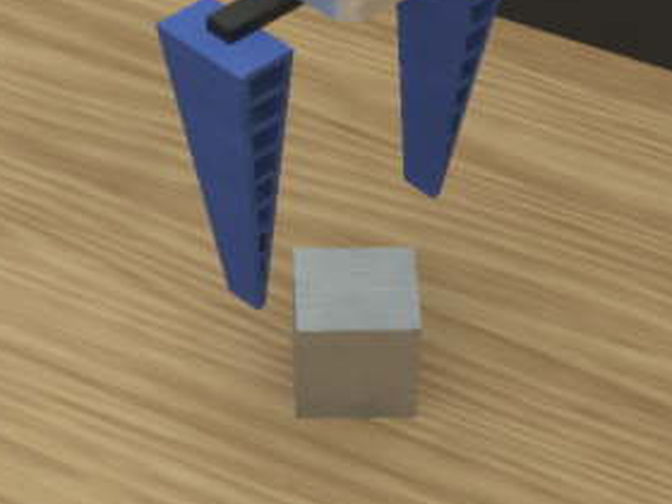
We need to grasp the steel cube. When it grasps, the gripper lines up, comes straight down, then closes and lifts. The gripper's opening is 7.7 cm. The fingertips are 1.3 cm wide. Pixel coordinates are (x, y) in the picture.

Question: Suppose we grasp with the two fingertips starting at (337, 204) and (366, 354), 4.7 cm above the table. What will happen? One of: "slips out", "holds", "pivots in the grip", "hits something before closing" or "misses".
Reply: misses
